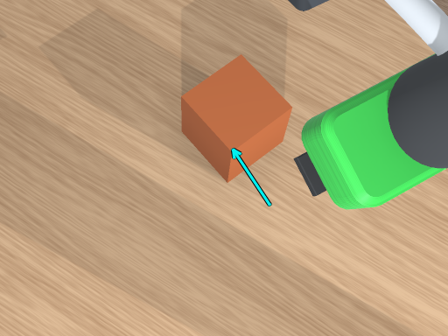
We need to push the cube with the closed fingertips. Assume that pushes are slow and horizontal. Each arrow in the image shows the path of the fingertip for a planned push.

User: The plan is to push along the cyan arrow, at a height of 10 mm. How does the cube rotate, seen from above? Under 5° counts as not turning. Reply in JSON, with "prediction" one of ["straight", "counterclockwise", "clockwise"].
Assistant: {"prediction": "clockwise"}
